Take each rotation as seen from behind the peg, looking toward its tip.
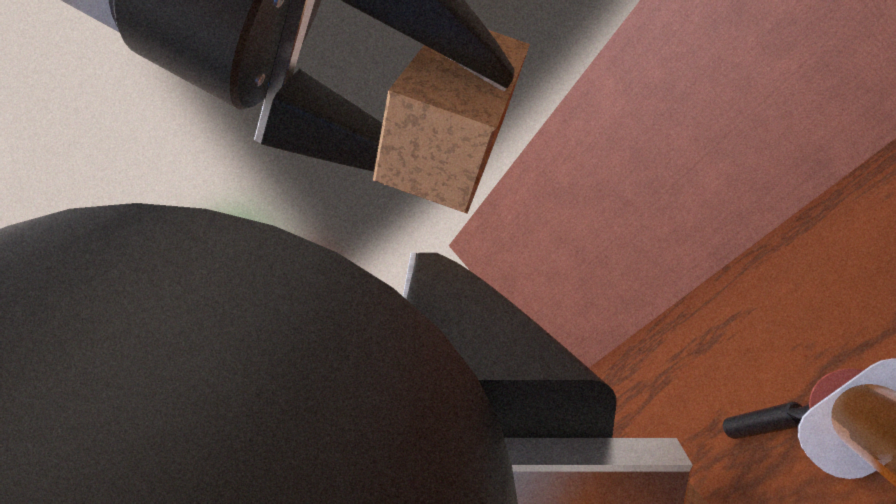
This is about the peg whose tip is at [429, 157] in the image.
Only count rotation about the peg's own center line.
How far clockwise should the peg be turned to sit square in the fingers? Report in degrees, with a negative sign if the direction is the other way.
-14
